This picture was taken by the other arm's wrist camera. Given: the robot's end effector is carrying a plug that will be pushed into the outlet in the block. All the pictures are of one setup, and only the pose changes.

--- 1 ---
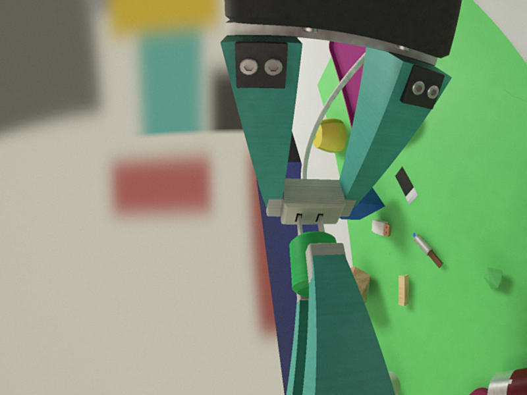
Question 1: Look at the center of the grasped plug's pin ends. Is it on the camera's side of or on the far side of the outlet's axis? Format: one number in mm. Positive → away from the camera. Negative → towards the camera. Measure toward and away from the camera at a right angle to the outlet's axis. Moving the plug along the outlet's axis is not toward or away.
0.0

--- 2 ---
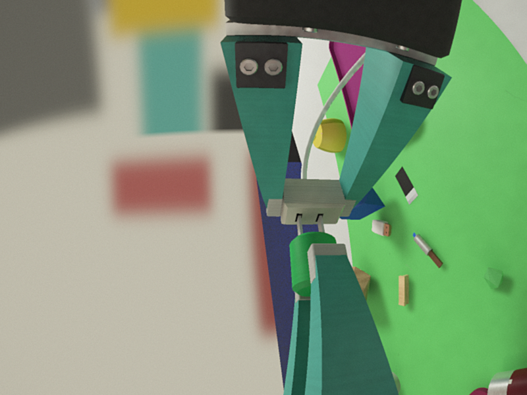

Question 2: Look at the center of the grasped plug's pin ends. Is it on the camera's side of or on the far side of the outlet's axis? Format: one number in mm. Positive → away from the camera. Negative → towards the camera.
0.3

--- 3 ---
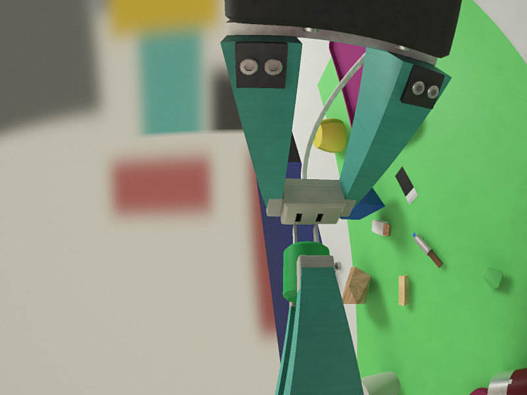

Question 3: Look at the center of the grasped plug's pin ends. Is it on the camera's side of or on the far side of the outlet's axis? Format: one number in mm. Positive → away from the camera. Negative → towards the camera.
4.9

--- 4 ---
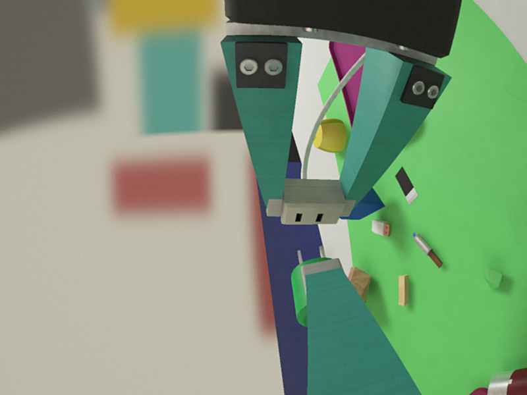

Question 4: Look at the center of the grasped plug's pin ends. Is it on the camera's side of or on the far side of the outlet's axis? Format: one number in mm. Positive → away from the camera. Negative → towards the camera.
6.9
